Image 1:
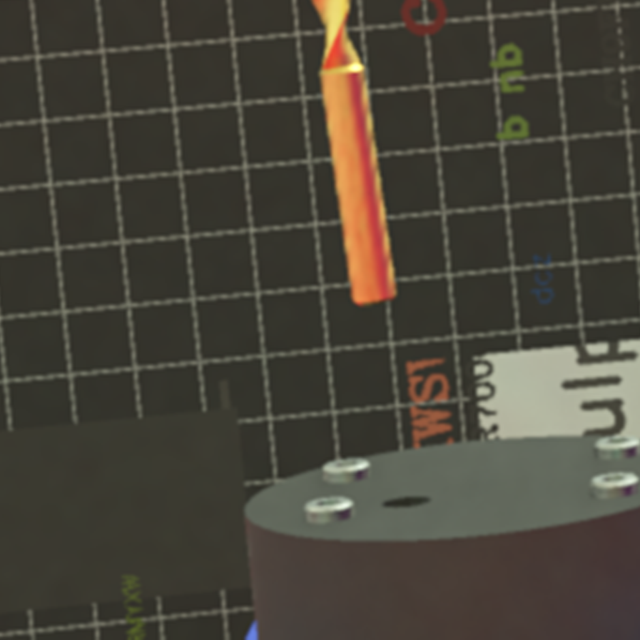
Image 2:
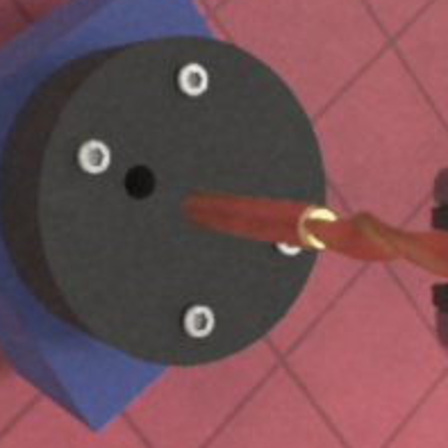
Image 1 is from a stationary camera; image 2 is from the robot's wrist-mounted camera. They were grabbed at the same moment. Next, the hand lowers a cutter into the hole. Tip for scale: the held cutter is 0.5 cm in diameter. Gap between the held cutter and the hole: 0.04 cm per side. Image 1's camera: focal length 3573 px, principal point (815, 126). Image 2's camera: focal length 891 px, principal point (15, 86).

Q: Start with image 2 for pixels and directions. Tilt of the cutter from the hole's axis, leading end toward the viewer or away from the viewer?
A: Away

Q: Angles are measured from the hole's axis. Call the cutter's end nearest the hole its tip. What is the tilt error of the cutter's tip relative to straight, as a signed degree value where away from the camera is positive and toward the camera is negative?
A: +4°

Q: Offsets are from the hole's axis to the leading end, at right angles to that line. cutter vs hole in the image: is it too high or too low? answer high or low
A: low

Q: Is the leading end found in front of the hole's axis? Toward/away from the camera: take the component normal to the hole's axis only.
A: Yes

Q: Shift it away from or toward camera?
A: Away
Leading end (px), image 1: (375, 300)
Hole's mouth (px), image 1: (406, 502)
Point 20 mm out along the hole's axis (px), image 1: (390, 335)
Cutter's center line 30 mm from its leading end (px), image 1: (338, 45)
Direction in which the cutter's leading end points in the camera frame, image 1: [0.12, 0.98, 0.16]
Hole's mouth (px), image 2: (139, 182)
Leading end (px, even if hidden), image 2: (197, 208)
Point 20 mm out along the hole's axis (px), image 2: (206, 190)
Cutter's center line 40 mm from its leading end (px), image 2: (402, 241)
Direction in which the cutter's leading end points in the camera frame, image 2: [-0.28, 0.05, 0.96]
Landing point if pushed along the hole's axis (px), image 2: (115, 194)
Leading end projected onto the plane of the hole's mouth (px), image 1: (394, 511)

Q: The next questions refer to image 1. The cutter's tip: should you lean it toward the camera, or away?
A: toward
